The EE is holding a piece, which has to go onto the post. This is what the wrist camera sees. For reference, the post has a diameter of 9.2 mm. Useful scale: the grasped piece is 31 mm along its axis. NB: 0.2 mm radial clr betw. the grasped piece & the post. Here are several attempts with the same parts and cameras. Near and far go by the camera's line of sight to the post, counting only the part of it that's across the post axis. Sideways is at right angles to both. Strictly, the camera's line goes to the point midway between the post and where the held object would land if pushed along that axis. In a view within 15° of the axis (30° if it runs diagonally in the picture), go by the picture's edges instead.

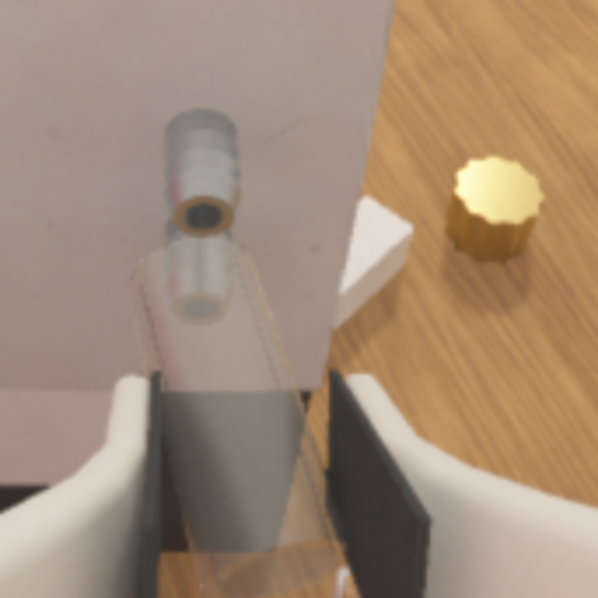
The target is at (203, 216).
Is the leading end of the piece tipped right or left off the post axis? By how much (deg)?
left, 12°
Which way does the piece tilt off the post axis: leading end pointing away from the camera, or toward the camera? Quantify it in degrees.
toward, 1°
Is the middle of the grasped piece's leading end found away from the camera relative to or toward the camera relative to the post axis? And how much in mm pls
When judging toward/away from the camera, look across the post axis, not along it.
toward, 10.5 mm

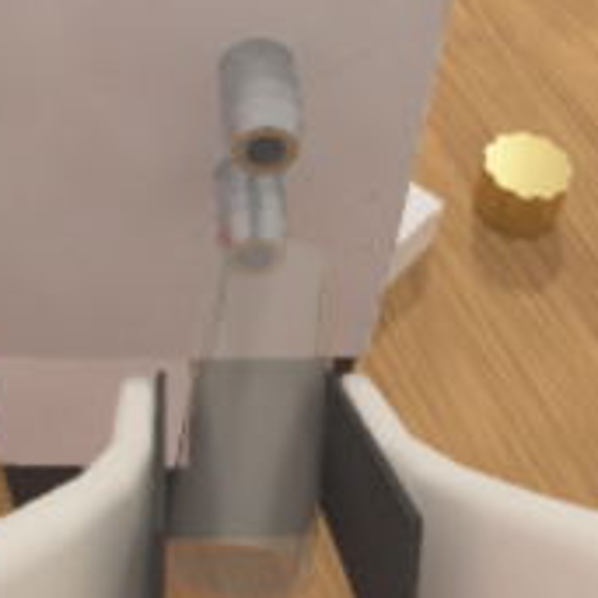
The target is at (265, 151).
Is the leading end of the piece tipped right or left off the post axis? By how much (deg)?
right, 9°
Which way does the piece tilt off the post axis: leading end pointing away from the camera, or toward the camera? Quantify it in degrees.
away, 2°
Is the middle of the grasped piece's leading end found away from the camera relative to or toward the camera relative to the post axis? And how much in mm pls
away, 1.7 mm

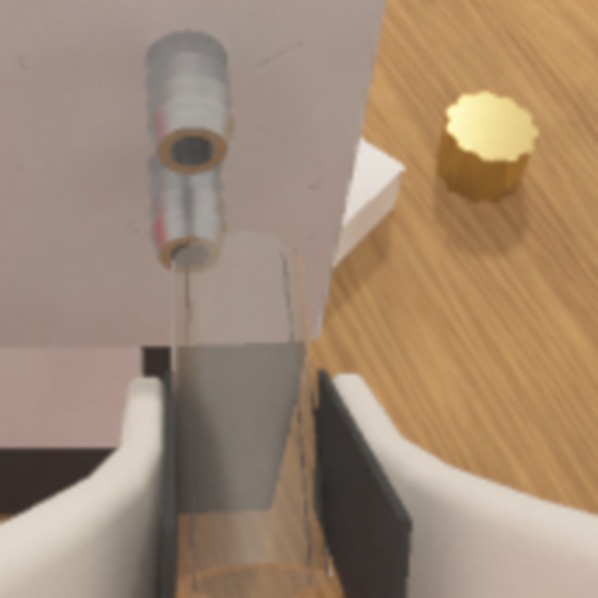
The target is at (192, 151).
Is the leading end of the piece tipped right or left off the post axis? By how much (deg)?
right, 2°
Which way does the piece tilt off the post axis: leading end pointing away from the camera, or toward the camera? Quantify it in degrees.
toward, 3°
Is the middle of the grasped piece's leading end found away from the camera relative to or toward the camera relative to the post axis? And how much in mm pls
away, 2.4 mm

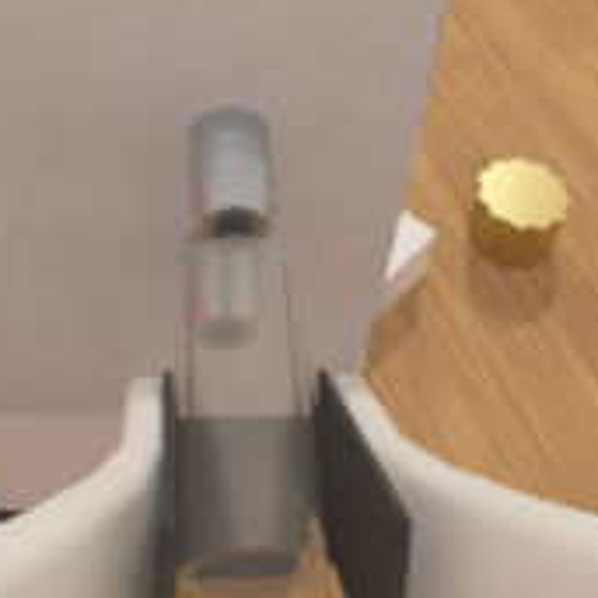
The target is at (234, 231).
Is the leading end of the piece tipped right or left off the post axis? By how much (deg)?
0°
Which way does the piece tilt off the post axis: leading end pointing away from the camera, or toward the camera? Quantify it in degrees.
0°
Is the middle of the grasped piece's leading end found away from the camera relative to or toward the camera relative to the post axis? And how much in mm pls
0.0 mm

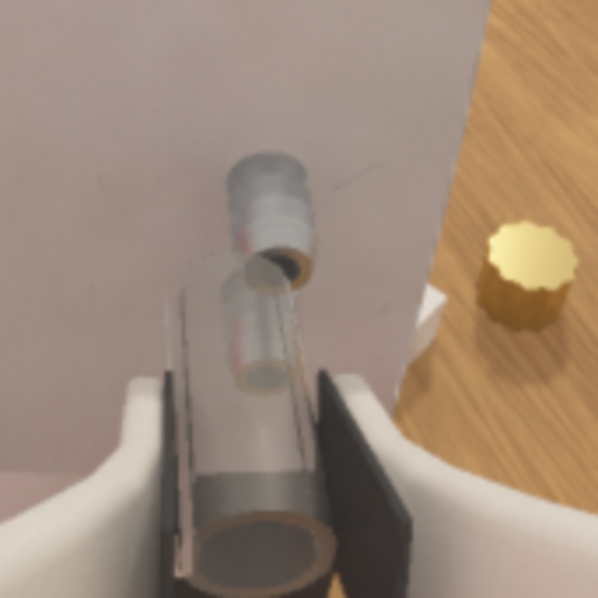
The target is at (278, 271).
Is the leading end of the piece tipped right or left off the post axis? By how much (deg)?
left, 2°
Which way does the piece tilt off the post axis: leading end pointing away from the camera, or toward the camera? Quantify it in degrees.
away, 7°
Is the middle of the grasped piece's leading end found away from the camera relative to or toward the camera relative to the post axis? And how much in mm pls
away, 0.1 mm

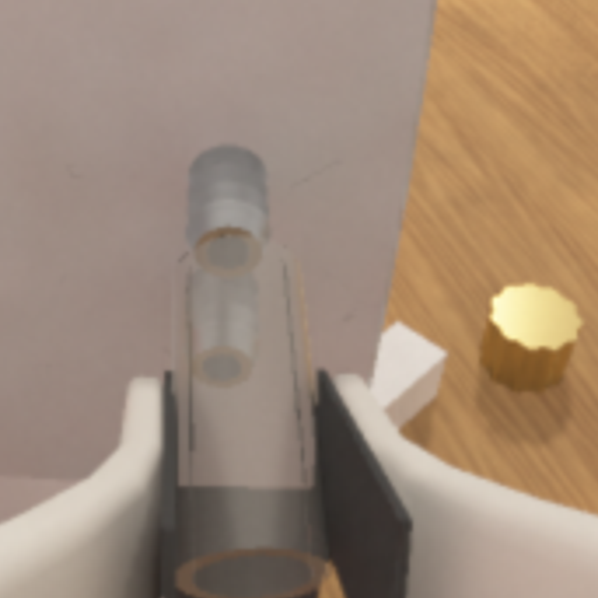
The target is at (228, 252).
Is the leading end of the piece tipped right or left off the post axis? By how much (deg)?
left, 2°
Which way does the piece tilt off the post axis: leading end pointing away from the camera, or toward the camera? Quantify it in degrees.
toward, 10°
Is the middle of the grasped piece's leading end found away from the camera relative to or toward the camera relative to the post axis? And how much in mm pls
toward, 4.3 mm

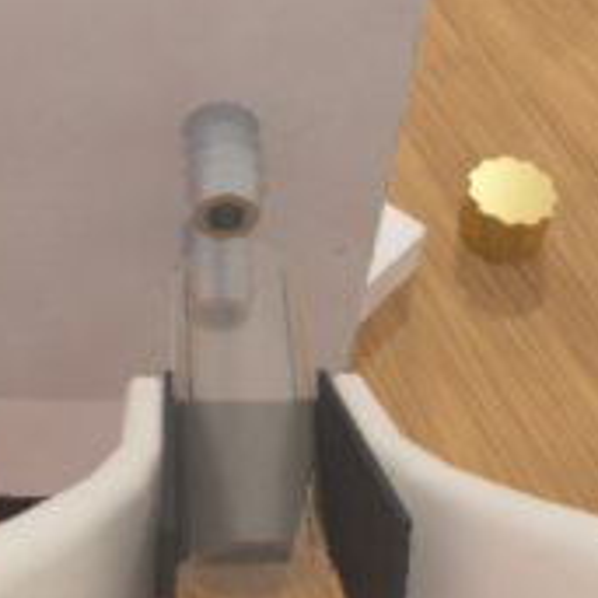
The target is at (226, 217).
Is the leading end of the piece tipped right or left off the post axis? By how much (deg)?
left, 1°
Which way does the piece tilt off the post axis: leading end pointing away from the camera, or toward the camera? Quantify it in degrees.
away, 3°
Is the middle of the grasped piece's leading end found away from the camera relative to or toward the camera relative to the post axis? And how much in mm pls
toward, 3.5 mm

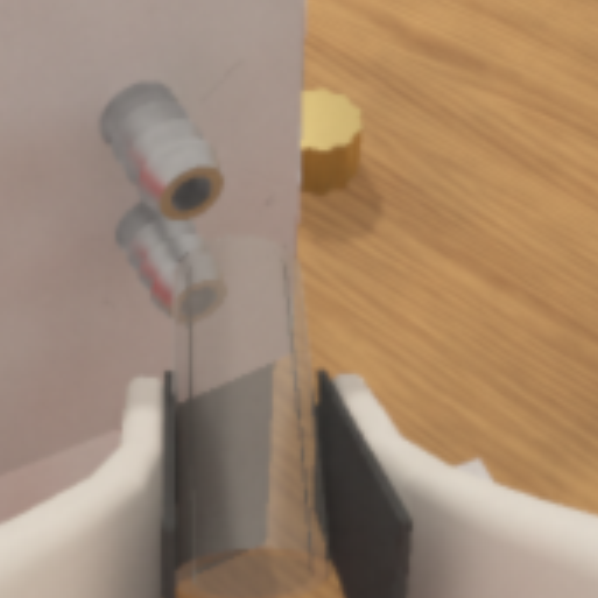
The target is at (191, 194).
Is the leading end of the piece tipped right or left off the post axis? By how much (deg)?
right, 24°
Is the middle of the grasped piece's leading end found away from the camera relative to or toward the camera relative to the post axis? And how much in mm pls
away, 2.3 mm
